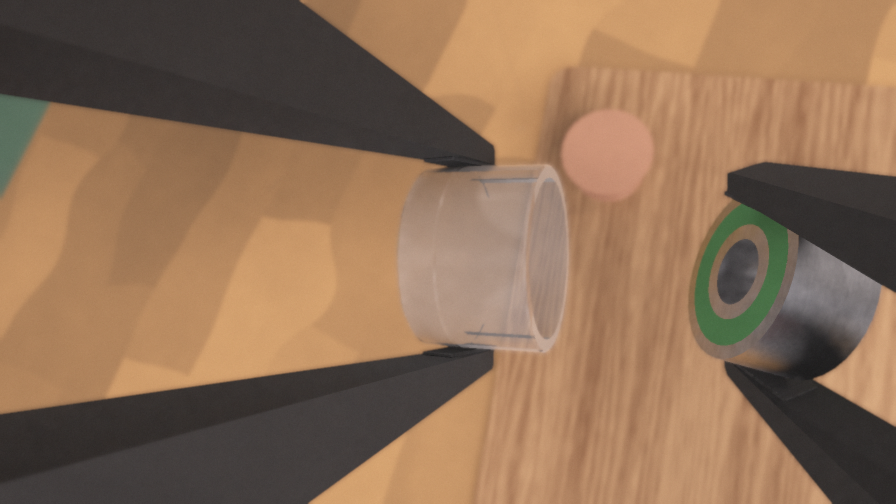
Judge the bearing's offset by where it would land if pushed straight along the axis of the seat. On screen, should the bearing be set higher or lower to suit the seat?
higher
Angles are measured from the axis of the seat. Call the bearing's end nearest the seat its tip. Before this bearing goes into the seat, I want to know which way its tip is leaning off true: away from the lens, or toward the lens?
Toward the lens
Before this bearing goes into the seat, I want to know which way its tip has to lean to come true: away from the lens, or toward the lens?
Away from the lens
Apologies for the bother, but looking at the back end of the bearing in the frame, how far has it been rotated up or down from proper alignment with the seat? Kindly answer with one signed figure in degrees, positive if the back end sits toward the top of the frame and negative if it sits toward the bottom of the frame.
-14°
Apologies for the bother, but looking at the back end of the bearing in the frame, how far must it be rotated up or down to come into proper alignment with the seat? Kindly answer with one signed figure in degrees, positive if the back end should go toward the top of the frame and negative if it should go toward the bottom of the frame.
+14°
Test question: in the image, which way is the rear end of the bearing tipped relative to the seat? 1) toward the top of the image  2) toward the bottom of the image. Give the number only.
2
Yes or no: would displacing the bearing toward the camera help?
No
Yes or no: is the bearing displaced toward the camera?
Yes
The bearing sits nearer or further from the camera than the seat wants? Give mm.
Nearer, 2 mm.
